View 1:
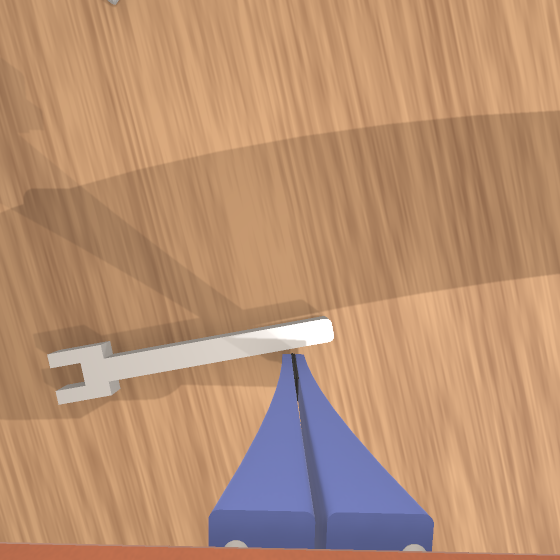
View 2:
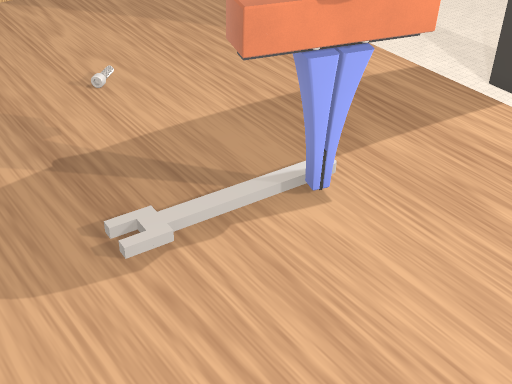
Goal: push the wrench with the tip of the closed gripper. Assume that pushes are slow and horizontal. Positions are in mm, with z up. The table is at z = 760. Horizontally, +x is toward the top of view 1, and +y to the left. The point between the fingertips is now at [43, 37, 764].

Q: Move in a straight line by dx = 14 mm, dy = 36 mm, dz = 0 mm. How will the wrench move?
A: It slides, and turns counterclockwise by about 10° (seen from above).

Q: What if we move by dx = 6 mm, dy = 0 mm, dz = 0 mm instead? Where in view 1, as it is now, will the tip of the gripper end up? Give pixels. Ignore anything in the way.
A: [292, 353]

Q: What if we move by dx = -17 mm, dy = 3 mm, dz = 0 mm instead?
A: [287, 388]
